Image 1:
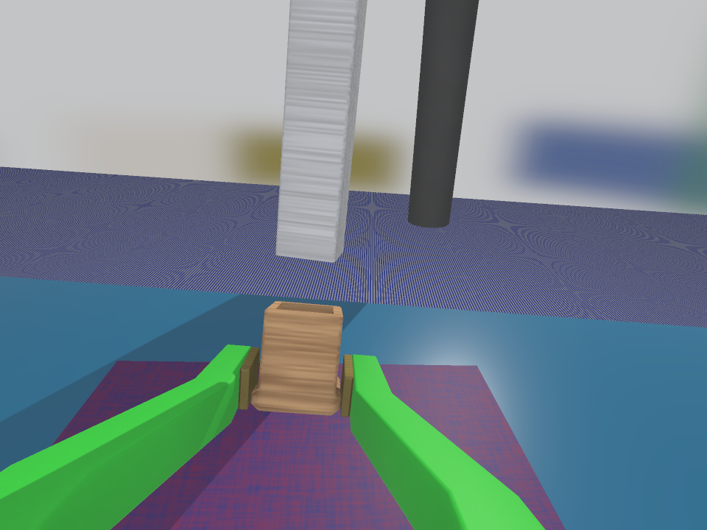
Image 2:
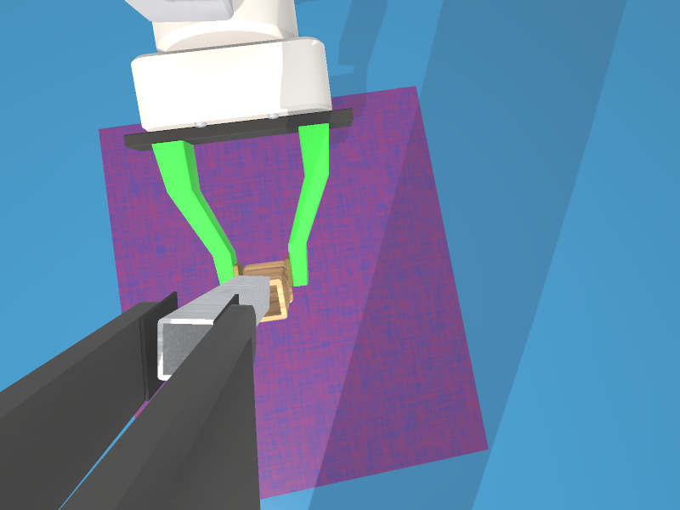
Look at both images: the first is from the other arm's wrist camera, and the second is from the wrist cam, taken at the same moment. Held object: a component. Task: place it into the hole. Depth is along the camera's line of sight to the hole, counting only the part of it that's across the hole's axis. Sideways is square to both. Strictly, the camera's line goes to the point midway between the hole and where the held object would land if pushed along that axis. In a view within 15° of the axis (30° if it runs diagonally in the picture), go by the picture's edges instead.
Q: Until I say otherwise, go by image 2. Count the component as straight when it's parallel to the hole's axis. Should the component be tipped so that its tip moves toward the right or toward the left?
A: Its tip should move toward the left.

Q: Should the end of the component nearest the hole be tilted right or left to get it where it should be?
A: left

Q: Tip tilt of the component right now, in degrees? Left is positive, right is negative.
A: -6°

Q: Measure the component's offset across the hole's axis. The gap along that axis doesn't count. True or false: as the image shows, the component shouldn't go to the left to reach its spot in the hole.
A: True

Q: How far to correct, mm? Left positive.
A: -6 mm

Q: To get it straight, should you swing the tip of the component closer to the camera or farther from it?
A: closer

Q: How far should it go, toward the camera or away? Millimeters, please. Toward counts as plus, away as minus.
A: -10 mm

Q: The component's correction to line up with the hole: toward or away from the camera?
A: Away

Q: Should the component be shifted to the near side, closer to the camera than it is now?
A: No

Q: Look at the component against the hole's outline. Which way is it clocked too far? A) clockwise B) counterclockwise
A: A
